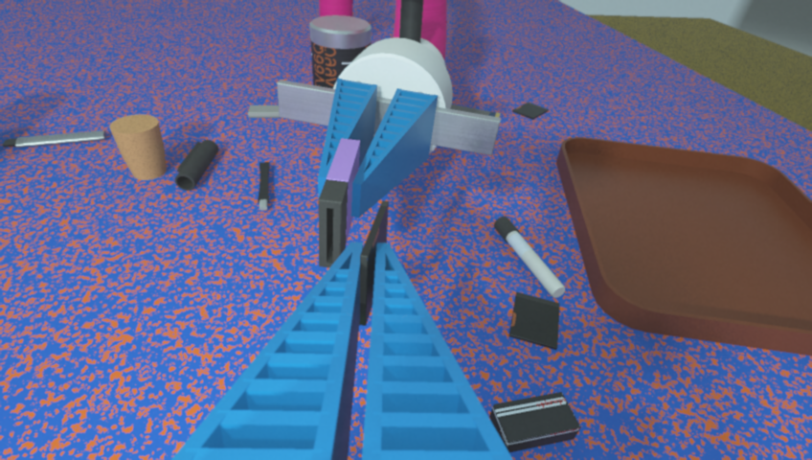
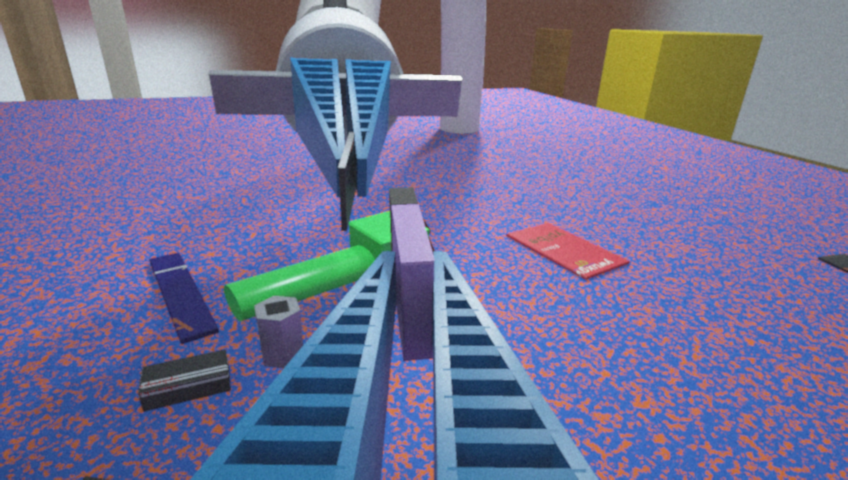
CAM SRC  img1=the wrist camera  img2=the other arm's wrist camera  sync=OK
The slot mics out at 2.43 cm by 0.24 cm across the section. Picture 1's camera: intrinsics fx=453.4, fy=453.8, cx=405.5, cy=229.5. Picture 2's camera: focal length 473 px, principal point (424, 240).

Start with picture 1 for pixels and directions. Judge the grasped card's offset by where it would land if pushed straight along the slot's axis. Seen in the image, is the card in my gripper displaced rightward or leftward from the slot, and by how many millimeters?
Rightward, 18 mm
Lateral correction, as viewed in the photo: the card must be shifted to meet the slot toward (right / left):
Left
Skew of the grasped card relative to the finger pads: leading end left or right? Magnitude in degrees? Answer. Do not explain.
9.3° right
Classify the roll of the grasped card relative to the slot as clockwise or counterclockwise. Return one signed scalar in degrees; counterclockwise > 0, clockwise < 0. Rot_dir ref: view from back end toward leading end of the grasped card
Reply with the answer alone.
2.7
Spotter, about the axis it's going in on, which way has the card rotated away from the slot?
Counterclockwise
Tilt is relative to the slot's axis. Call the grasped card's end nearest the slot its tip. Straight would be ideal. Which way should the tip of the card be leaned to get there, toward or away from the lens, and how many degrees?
Toward the lens, 4.4°
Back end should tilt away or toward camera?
away
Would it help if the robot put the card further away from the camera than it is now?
Yes
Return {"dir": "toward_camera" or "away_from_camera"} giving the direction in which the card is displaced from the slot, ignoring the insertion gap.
{"dir": "toward_camera"}
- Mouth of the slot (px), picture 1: (329, 236)
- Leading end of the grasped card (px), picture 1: (384, 232)
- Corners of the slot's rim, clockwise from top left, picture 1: (326, 207), (333, 208), (332, 263), (326, 262)
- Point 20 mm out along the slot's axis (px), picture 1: (318, 275)
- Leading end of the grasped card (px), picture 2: (342, 200)
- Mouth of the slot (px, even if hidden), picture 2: (401, 228)
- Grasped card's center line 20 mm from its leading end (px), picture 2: (349, 175)
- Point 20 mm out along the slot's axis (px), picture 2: (397, 205)
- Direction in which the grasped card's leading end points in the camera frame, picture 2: [0.02, 0.54, -0.84]
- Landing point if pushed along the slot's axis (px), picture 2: (342, 207)
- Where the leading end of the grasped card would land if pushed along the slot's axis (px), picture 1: (385, 223)
